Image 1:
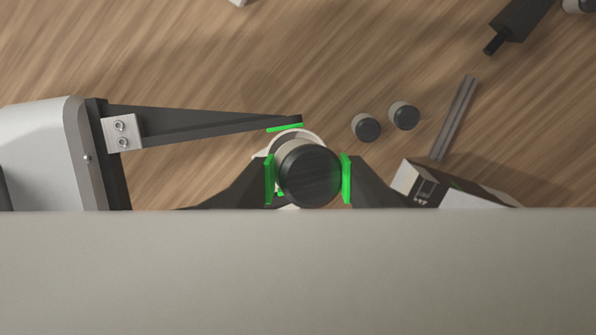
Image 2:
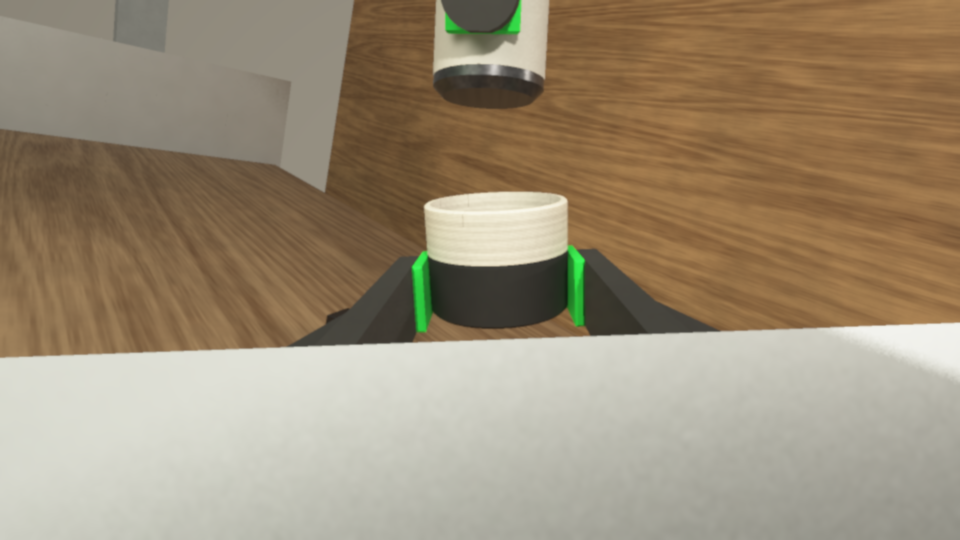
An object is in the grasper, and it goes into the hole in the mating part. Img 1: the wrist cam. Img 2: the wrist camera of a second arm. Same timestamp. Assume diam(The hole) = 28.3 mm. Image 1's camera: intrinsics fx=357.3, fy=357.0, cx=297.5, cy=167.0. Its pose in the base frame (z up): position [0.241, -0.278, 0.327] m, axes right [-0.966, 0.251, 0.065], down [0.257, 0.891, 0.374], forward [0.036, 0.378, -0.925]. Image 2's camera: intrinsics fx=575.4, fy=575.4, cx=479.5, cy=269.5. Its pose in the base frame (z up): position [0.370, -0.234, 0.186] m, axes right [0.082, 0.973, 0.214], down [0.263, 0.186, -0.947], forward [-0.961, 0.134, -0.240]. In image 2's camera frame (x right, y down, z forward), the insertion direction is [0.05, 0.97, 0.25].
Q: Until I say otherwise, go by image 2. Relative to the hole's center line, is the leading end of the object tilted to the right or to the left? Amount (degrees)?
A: left, 5°
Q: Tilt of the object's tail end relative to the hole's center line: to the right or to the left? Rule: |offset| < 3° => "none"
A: right
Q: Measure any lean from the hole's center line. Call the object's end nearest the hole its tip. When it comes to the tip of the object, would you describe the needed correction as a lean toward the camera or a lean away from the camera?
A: Away
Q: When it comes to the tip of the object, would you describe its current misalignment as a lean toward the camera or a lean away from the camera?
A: Toward
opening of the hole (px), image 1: (297, 161)
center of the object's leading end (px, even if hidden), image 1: (297, 165)
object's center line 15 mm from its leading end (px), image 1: (306, 172)
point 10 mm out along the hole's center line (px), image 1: (297, 163)
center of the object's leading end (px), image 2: (487, 99)
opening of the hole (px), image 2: (495, 200)
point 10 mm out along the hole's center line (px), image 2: (493, 153)
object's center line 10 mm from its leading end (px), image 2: (490, 49)
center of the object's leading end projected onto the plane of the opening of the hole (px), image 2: (492, 200)
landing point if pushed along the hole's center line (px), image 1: (297, 159)
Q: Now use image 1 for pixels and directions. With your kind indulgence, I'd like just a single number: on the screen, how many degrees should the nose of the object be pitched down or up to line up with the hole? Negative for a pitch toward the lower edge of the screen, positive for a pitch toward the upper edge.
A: -3°
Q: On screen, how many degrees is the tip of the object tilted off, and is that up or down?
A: 3°, up
